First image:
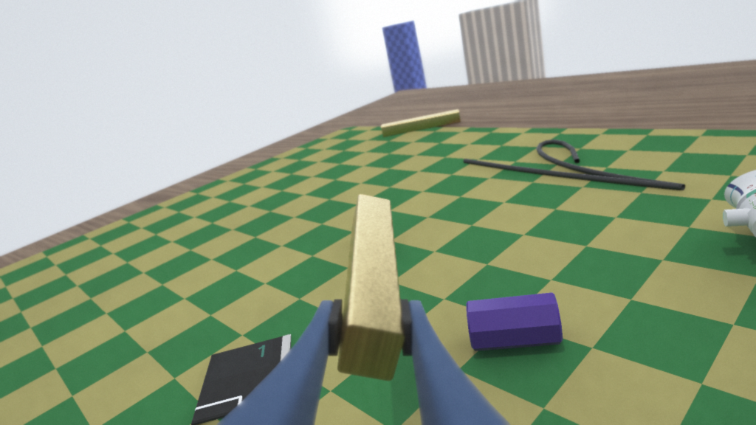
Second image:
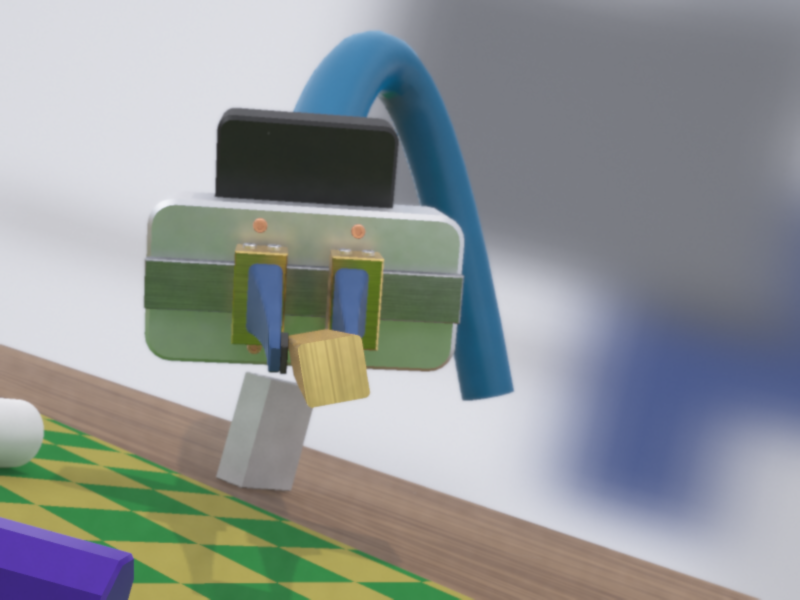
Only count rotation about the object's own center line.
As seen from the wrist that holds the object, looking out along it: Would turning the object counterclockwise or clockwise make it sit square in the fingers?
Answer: counterclockwise
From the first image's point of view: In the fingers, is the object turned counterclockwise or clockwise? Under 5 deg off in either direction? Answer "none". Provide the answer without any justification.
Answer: clockwise
